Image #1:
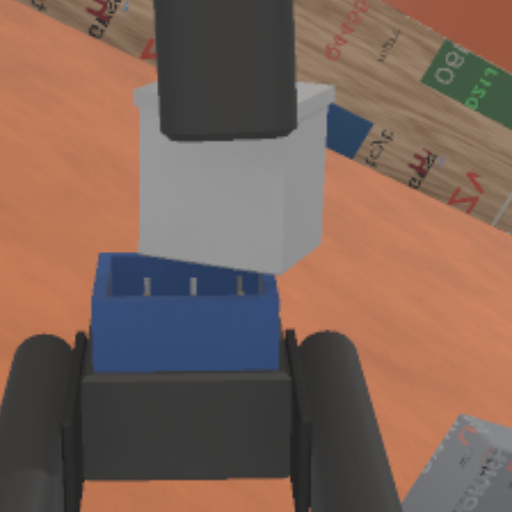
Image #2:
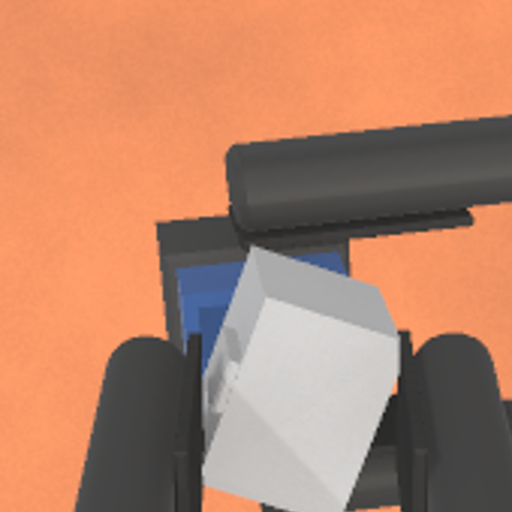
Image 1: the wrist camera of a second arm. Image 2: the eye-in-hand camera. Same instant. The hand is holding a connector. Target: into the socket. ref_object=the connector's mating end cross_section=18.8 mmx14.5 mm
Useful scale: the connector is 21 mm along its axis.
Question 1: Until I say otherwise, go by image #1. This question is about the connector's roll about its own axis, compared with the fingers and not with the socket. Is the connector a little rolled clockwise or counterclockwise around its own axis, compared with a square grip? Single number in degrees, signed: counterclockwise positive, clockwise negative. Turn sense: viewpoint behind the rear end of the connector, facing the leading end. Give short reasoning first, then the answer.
Across its leading end, its midline runs from (163, 240) to (302, 261)
Square in the fingers, that would run from (156, 248) to (306, 253)
So it's rolled about 21° clockwise
Answer: -21
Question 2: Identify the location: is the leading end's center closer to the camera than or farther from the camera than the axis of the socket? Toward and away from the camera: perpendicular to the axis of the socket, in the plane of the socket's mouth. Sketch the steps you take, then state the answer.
Image #1: leading end at (231, 250), socket at (185, 274)
Image #2: leading end at (285, 344), socket at (273, 383)
Let g be the gap along the axis, d the offset away from image #1's camera, and s the offset to the right in image #1
s ≈ 5.9 mm
In image #1 it looks 3.0 mm out along the axis: 0.94 g + 0.34 d - 0.01 s = 3.0
In image #2 it looks 2.4 mm across the axis (right is positive): -0.98 d + 0.21 s = 2.4
Solving: g = 3.7 mm, d = -1.2 mm
Answer: Closer
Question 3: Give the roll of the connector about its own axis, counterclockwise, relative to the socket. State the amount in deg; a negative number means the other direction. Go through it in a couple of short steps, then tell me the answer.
Across its leading end, its midline runs from (163, 240) to (302, 261)
Matched to the socket, that would run from (156, 249) to (306, 251)
So it's rolled about 24° clockwise
Answer: -24
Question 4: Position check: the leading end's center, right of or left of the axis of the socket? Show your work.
Leading end at (231, 250), socket at (185, 274)
Gap along the axis ≈ 3.7 mm
Pushed straight in, it lands at (231, 278)
Its miss has a component of 46.2 px right
Scale that way ≈ 7.87 px/mm
Offset = 46.2 / 7.87 = 5.9 mm
Answer: Right
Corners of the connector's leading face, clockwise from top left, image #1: (138, 255), (186, 227), (321, 246), (281, 277)
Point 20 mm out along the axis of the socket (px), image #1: (183, 122)
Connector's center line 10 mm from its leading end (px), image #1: (233, 173)
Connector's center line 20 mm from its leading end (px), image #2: (302, 410)
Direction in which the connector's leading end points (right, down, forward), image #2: [-0.09, -0.28, 0.96]
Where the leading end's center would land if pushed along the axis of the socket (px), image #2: (281, 332)
